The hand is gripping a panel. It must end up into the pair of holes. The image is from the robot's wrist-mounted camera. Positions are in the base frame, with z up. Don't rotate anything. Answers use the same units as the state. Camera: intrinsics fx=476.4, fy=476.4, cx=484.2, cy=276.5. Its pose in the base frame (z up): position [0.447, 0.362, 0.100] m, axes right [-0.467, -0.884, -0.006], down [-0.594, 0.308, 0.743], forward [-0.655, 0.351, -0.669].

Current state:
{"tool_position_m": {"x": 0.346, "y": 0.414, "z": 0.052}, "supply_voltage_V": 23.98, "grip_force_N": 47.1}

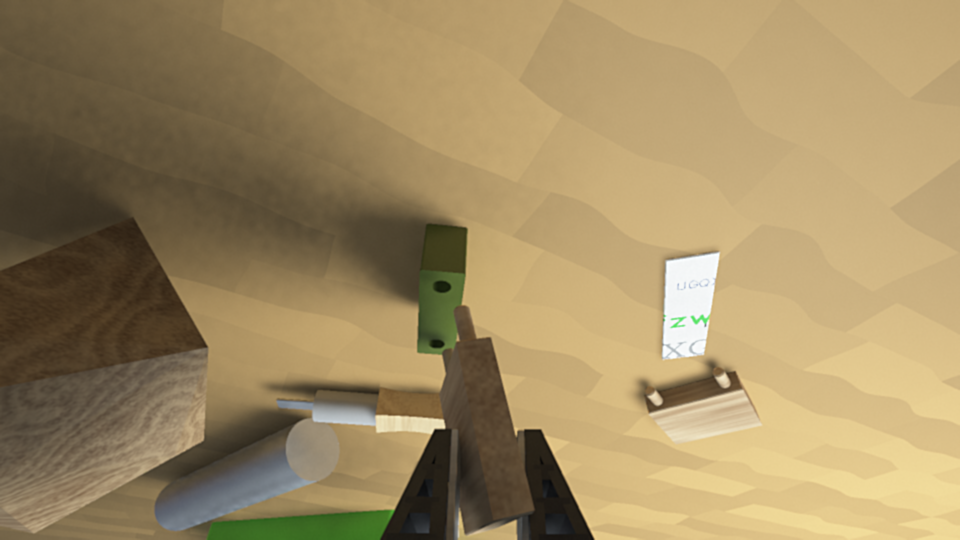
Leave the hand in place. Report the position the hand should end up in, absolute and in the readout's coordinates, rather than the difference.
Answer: {"x": 0.346, "y": 0.414, "z": 0.052}

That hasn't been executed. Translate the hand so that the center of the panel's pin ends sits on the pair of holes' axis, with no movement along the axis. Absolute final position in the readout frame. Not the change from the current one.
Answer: {"x": 0.347, "y": 0.419, "z": 0.052}
